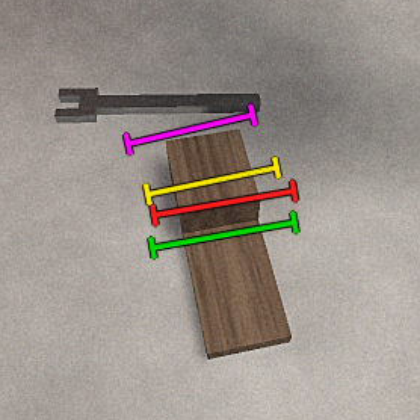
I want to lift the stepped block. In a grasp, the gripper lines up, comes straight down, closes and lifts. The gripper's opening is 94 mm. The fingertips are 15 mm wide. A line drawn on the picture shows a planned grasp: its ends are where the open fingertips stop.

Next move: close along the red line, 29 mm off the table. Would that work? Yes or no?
Yes
